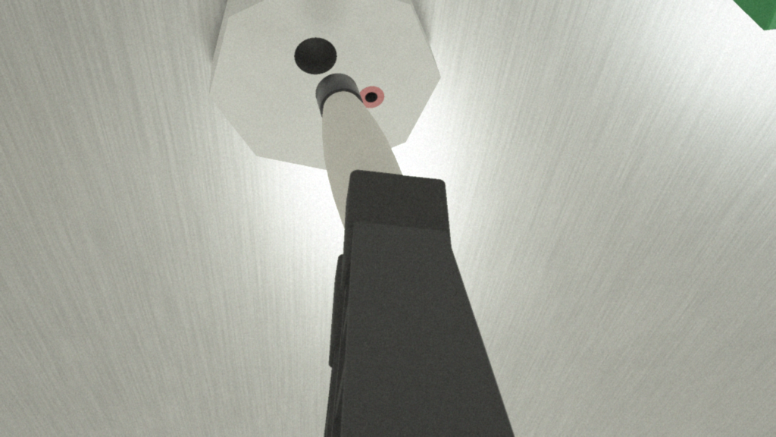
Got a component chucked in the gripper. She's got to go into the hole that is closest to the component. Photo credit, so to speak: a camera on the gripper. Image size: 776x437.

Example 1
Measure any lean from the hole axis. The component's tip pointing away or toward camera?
away
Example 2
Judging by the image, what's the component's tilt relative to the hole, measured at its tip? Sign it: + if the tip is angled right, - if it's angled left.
-5°
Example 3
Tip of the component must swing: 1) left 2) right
2
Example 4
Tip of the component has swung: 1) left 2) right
1
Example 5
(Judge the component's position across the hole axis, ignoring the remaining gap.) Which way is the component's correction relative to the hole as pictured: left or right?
Left
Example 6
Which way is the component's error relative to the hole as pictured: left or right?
Right
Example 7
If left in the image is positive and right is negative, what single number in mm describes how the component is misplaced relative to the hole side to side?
-4.7 mm
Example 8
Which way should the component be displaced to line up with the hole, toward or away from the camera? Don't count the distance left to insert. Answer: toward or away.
toward
